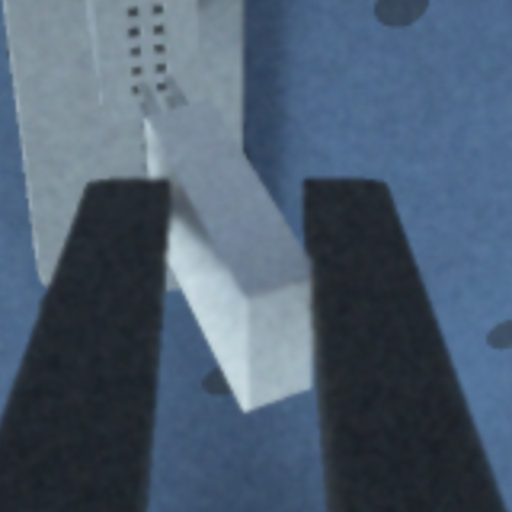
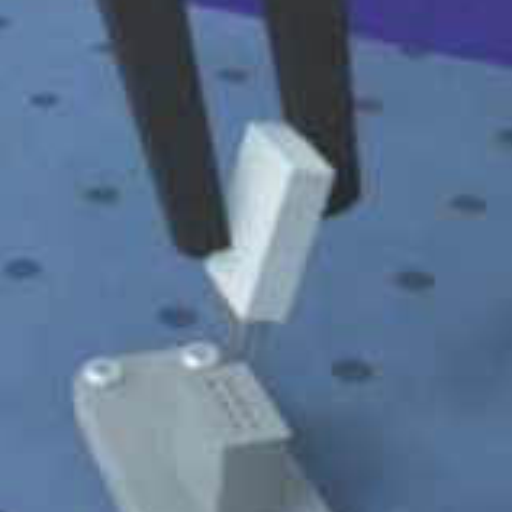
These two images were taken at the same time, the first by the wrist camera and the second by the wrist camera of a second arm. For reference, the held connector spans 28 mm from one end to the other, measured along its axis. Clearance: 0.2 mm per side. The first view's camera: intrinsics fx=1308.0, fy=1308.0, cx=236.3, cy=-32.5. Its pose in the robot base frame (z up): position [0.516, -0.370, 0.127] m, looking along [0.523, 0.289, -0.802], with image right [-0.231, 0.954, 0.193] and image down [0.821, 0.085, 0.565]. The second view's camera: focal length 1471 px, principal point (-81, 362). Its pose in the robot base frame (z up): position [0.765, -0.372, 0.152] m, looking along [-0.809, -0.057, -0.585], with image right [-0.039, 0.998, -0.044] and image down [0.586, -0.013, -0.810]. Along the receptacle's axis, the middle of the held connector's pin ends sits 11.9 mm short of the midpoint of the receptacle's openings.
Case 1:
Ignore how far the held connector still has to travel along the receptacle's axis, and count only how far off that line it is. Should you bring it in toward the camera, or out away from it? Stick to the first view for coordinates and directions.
Out away from it
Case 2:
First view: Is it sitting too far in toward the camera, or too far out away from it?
Too far in toward the camera
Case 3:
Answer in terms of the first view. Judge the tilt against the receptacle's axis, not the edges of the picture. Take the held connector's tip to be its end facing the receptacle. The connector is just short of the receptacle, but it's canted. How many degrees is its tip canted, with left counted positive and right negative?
+12°
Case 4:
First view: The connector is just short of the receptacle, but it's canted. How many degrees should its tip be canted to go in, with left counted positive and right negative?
-12°
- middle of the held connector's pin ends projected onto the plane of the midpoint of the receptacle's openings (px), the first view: (139, 45)
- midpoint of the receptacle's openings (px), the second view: (233, 403)
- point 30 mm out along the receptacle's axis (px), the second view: (252, 220)
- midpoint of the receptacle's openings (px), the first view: (148, 50)
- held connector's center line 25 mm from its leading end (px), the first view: (262, 314)
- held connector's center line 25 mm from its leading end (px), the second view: (283, 169)
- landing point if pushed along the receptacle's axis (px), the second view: (225, 401)
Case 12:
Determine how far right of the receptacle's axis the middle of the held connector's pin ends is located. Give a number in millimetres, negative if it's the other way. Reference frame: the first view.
-1
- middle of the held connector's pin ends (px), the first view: (156, 122)
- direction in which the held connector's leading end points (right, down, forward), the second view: [-0.15, 0.83, 0.54]
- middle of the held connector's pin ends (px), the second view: (232, 332)
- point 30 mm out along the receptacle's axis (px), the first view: (198, 271)
